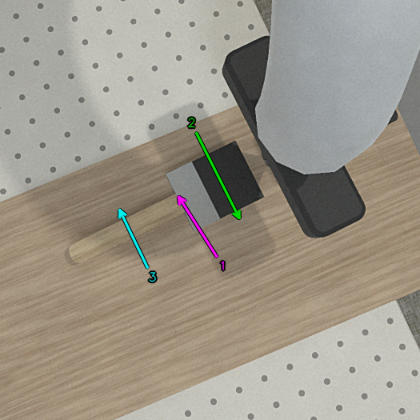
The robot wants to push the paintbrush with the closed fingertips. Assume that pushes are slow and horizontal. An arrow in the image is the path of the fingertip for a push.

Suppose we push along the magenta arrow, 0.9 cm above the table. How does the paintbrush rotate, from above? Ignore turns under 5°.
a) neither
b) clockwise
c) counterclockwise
a

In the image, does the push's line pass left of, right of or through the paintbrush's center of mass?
Through it

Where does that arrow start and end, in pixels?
From (216, 256) to (178, 197)
